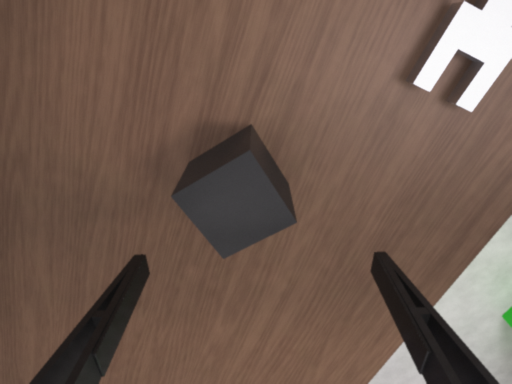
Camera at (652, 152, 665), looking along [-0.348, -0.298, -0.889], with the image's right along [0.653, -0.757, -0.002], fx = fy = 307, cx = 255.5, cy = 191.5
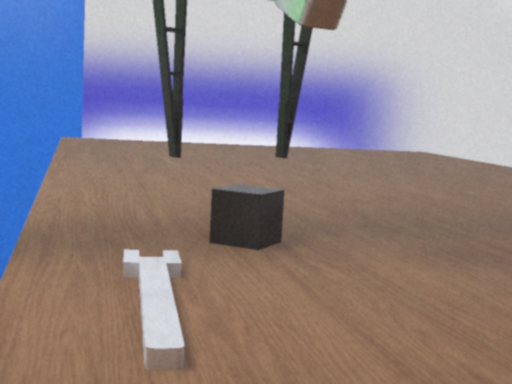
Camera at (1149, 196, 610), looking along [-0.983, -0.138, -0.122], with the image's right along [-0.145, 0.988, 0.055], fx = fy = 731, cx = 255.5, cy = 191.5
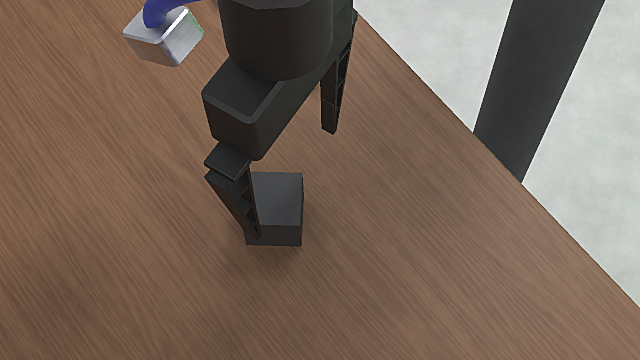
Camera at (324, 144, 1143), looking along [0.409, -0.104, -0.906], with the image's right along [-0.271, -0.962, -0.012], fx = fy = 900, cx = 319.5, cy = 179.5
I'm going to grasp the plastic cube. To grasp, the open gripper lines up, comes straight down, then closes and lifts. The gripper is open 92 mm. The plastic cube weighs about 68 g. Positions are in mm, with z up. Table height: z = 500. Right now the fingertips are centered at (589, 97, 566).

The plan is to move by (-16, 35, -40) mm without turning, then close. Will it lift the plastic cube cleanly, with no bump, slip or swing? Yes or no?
No

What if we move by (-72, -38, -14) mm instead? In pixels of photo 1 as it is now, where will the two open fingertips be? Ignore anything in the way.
(146, 356) and (308, 355)

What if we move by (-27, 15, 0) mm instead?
(84, 283) and (299, 281)

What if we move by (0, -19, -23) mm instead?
(195, 253) and (381, 251)

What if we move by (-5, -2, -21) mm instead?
(158, 243) and (350, 240)
